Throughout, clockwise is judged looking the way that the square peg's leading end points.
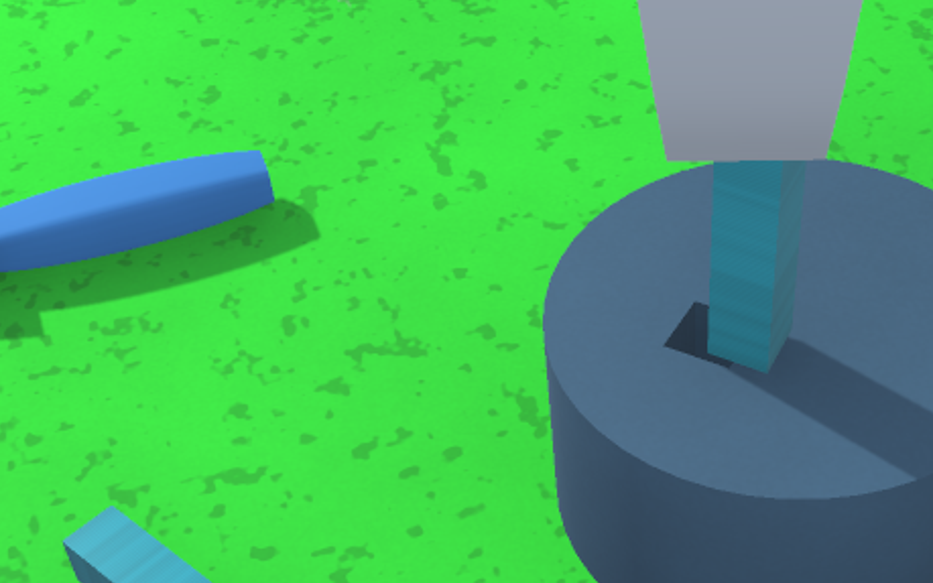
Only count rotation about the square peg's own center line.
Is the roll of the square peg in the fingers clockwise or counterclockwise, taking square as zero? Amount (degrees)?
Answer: Clockwise, 24°
